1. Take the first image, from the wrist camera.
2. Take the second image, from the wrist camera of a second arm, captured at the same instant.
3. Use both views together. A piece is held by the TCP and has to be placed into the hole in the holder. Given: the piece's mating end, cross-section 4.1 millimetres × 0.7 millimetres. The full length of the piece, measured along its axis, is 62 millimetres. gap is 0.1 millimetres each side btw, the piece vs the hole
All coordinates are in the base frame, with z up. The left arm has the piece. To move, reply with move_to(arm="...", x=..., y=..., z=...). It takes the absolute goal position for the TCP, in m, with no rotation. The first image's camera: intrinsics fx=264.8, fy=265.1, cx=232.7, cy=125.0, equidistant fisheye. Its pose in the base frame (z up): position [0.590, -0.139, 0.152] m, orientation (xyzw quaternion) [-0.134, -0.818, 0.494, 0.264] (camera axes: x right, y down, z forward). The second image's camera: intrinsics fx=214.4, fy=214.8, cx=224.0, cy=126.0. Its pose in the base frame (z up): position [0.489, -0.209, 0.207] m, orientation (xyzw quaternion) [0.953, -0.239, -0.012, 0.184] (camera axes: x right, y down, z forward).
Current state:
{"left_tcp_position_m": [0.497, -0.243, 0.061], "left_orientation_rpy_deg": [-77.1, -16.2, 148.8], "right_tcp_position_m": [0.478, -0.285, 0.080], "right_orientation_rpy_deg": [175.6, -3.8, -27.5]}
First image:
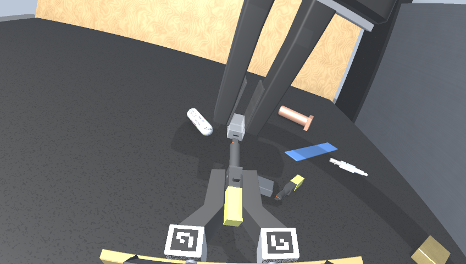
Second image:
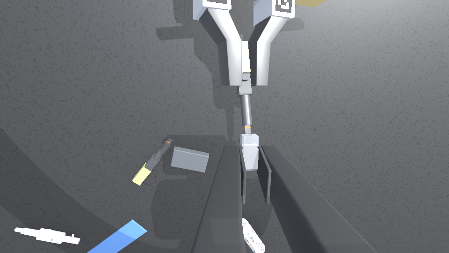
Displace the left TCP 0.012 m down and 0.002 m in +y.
move_to(arm="left", x=0.497, y=-0.241, z=0.049)
